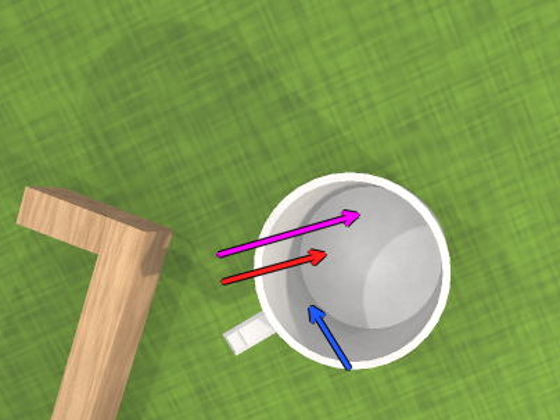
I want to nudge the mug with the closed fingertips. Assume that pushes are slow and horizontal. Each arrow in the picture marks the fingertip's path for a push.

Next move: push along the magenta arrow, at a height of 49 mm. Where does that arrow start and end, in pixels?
From (219, 254) to (356, 215)

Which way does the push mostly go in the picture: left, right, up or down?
right

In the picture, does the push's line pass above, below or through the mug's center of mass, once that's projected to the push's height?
Above it

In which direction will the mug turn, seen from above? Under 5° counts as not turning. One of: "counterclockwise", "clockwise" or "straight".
clockwise
